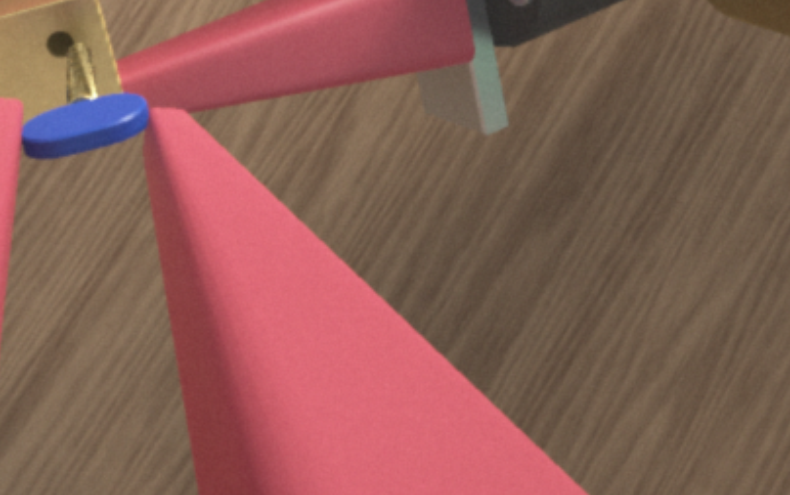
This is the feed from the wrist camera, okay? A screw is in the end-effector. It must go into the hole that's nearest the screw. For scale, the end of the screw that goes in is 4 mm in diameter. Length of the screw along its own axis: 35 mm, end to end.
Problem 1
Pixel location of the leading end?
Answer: [79, 56]

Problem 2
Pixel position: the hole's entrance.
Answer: [60, 44]

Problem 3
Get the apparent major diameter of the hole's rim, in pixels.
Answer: 28

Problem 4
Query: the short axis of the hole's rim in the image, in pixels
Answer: 27

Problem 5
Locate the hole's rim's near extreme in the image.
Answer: [58, 31]

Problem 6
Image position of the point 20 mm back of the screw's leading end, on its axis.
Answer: [82, 99]

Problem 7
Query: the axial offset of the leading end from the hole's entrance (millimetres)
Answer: 5.3

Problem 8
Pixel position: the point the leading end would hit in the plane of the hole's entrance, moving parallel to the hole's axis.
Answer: [78, 45]

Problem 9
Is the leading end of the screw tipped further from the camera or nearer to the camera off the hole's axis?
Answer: further

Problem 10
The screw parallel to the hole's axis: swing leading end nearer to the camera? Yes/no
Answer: yes

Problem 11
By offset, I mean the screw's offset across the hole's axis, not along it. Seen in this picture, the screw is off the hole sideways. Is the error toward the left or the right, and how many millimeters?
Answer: Toward the right, 2.7 mm

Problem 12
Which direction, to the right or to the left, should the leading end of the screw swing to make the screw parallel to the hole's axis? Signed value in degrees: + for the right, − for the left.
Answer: -1

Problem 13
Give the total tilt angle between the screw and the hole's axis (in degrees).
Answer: 2
